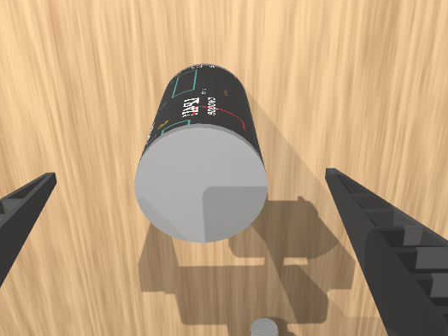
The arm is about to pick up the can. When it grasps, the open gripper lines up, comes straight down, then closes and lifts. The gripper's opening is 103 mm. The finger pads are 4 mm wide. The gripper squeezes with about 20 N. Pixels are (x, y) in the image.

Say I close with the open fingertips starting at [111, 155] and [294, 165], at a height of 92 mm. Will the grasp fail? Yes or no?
No
